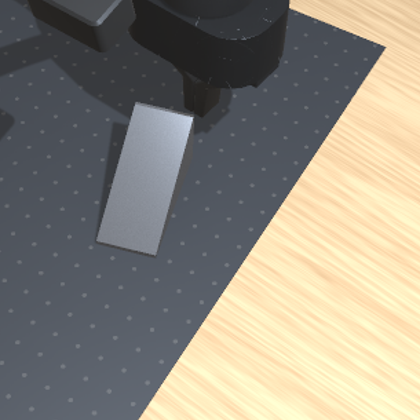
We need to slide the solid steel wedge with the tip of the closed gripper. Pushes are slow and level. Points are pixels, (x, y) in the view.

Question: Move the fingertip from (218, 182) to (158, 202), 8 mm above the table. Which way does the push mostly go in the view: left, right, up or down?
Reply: left

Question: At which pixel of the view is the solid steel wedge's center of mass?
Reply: (151, 171)

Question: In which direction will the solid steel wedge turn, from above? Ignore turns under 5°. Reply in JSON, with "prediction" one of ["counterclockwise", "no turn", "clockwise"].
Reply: {"prediction": "clockwise"}
